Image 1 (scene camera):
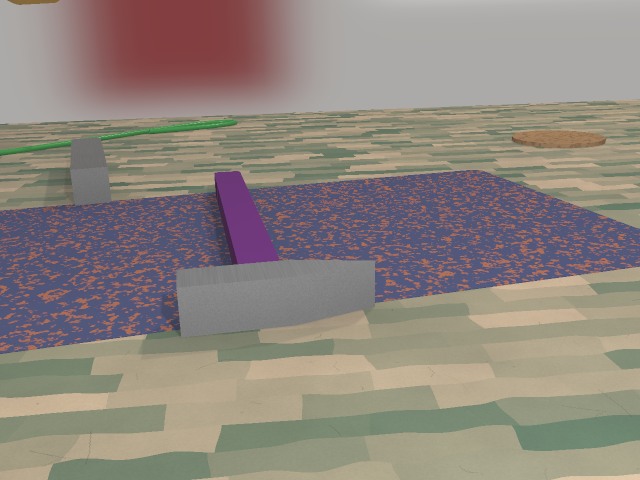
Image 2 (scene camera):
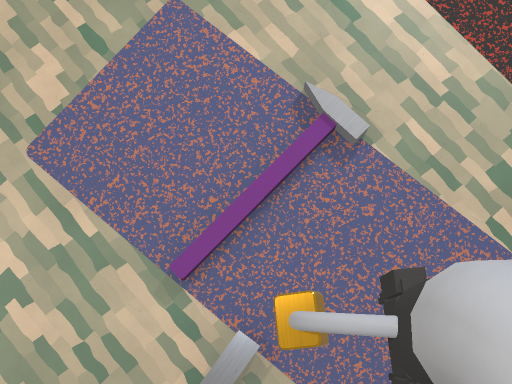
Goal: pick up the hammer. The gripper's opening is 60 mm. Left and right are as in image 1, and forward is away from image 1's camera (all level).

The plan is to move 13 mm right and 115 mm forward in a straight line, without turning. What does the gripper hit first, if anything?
Nothing
